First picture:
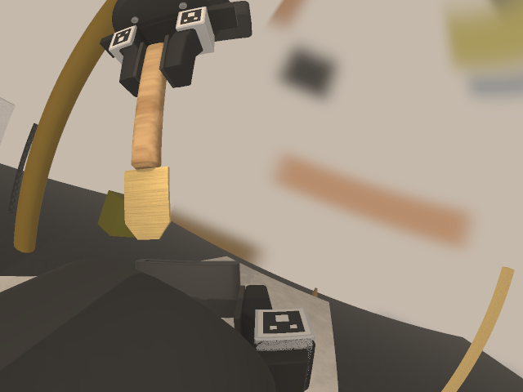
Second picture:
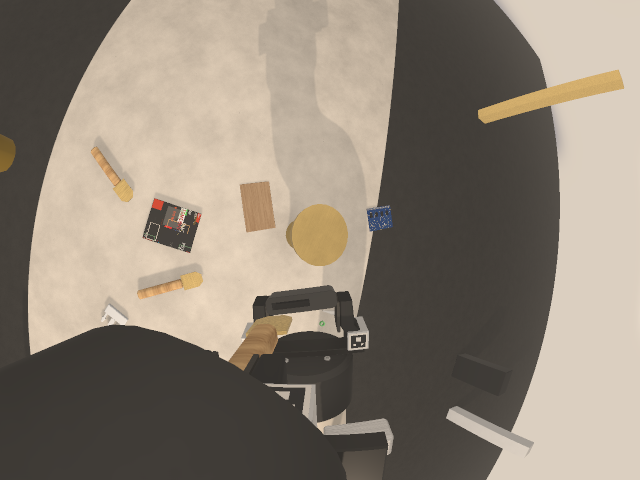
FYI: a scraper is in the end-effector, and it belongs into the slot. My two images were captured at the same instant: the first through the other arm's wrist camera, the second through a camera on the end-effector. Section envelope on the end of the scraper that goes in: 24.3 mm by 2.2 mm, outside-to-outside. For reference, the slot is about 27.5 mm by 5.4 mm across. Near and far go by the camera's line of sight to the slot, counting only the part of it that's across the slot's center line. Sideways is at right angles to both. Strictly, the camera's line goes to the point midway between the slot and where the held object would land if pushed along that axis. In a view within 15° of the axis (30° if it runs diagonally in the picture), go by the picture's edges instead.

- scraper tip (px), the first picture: [148, 239]
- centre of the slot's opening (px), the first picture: [171, 261]
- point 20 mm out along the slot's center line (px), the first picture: [170, 221]
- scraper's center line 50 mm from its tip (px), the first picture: [147, 138]
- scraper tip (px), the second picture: [276, 316]
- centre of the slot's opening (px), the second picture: [290, 304]
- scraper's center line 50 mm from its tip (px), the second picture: [259, 345]
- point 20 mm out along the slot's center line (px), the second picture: [288, 311]
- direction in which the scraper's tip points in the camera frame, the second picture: [0.03, -0.01, 1.00]
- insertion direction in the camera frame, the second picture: [-0.02, 0.04, 1.00]
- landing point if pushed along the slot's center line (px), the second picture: [278, 312]
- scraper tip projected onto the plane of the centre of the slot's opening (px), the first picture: [149, 262]
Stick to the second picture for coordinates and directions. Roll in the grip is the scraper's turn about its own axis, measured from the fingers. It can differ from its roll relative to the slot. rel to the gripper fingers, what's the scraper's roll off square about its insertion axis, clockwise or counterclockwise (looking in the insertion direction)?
counterclockwise
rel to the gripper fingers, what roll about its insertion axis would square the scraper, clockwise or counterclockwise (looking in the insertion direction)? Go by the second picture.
clockwise
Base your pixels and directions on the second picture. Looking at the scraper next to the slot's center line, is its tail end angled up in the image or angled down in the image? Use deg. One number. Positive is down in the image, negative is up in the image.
3
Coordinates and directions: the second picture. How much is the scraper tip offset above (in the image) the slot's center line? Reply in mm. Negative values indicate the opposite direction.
-6
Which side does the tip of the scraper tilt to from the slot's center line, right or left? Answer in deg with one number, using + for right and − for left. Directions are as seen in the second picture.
3
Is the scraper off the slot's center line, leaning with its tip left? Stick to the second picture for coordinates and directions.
no
